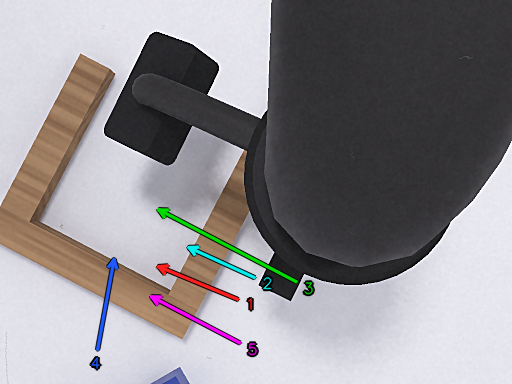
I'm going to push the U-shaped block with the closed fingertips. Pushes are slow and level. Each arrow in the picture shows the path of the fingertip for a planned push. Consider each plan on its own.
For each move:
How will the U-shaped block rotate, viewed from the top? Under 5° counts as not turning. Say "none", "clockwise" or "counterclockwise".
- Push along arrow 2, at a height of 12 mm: none
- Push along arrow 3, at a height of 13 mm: counterclockwise
